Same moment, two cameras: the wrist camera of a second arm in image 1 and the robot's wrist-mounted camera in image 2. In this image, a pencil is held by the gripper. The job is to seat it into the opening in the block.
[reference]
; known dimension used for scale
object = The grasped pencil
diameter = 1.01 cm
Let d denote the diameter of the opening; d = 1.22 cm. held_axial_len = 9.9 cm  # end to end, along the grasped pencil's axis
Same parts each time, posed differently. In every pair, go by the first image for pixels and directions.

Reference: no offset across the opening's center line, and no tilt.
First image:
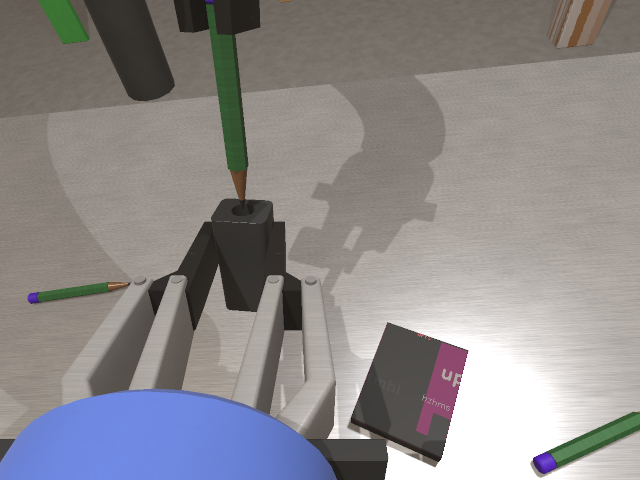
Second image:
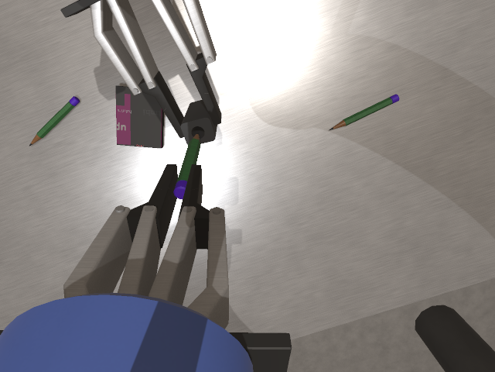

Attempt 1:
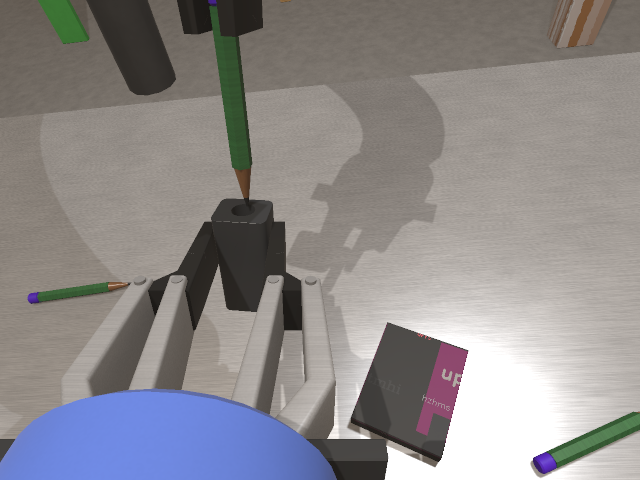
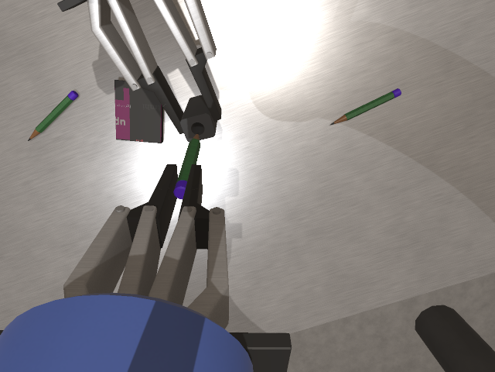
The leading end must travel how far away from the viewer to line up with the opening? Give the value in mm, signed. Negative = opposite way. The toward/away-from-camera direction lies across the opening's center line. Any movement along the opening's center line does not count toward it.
-3.3

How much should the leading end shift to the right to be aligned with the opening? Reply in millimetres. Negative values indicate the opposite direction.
-2.3

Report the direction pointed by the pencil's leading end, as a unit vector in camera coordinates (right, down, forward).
[0.02, 0.80, 0.59]

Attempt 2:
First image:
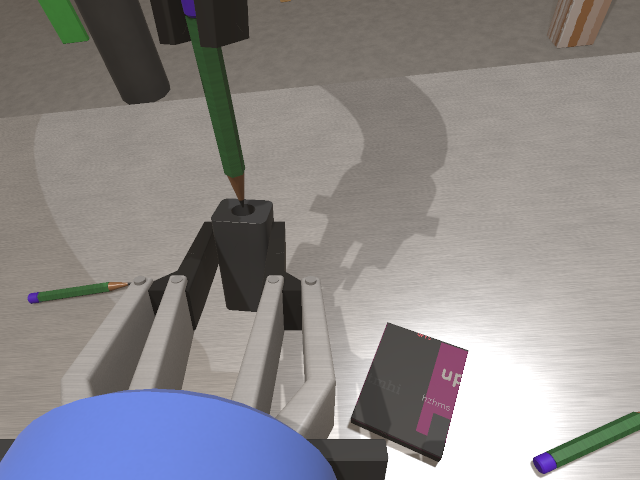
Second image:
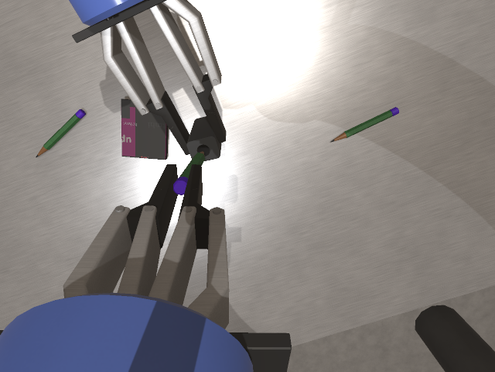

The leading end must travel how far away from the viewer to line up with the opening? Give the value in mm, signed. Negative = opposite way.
-0.3

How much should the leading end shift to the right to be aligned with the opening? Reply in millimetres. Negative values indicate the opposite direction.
-0.1

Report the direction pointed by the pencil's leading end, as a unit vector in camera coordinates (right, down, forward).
[0.04, 0.67, 0.74]
